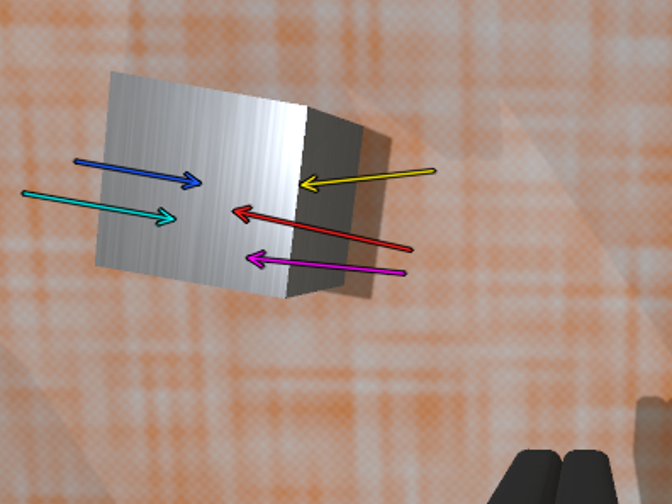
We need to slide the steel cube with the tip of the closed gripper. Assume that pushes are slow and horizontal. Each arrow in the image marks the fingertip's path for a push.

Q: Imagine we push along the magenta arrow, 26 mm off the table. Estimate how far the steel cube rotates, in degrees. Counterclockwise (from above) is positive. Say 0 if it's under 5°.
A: -28

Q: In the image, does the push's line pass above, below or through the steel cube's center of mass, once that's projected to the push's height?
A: Below it

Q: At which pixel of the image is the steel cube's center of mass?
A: [240, 190]

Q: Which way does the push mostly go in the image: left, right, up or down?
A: left

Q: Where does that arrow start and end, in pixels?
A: From [404, 273] to [249, 258]
